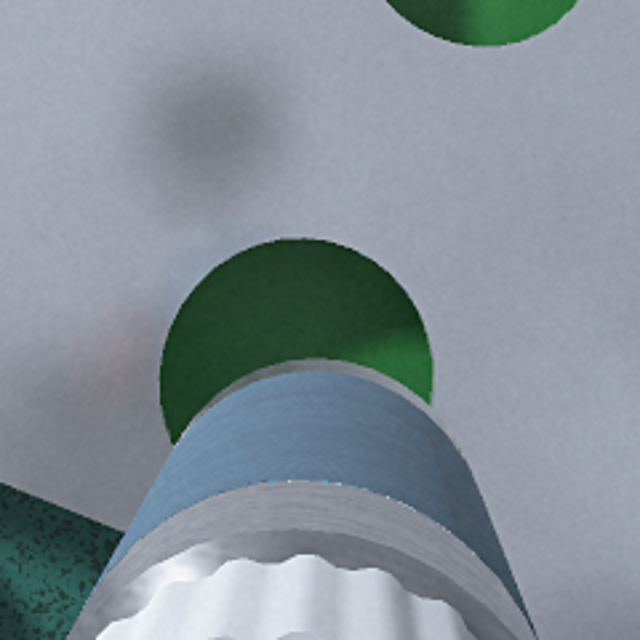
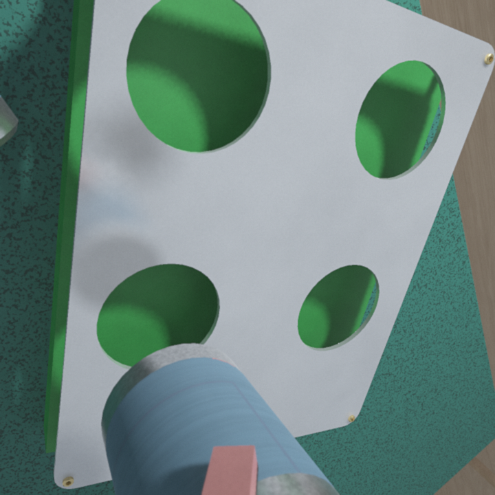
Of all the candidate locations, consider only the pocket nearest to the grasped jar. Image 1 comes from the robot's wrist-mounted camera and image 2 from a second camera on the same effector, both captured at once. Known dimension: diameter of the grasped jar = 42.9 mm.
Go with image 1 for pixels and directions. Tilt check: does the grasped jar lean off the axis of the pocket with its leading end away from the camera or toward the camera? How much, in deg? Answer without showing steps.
away, 3.4 degrees

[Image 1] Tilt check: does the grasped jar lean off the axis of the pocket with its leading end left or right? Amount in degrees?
right, 6.4 degrees

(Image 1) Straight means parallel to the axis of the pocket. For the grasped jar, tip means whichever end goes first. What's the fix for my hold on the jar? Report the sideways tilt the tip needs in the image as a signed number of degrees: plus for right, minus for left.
-6.4°

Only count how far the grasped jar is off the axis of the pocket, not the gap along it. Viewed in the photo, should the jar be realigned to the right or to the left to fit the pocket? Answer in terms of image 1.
Right

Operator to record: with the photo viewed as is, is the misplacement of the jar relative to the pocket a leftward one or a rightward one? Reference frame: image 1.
Leftward

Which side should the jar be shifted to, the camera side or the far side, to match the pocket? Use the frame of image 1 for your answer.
The camera side, 7.7 mm.

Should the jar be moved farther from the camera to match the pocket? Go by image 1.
No
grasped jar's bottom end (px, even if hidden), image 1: [318, 523]
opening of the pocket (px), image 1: [298, 379]
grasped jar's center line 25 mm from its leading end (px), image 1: [312, 605]
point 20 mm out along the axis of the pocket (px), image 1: [309, 410]
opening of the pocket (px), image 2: [162, 320]
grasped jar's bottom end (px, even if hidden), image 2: [174, 405]
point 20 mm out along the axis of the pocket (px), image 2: [177, 350]
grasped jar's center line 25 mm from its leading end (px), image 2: [204, 464]
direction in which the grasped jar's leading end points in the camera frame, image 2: [-0.44, -0.29, 0.85]
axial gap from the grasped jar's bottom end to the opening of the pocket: 42.7 mm
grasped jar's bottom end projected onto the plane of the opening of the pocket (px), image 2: [140, 326]
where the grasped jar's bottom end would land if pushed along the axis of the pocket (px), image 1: [293, 428]
